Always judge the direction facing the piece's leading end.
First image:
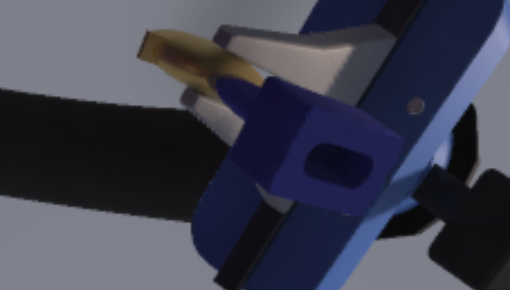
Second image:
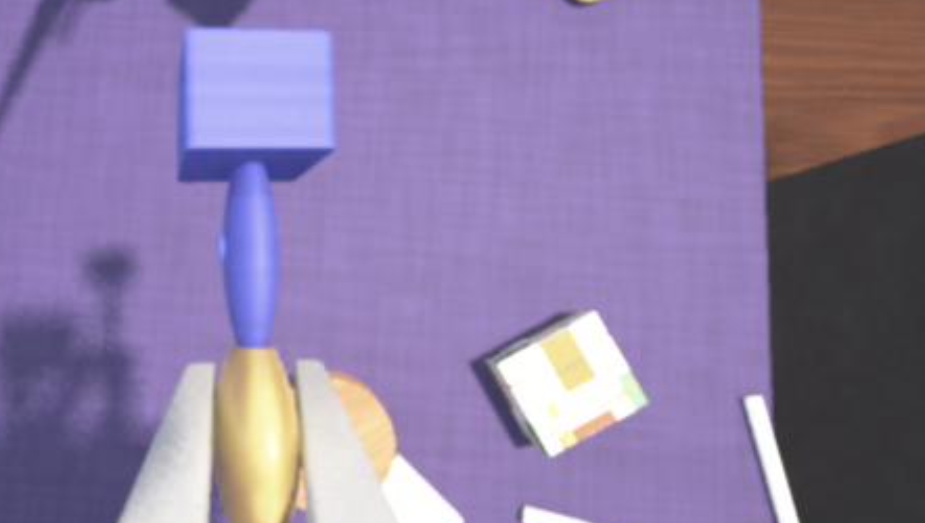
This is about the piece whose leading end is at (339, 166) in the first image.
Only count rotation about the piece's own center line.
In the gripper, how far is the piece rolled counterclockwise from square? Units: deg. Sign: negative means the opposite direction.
+7

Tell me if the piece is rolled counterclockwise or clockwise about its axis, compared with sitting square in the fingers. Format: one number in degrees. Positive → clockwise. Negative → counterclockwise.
-7

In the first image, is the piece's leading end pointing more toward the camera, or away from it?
Toward
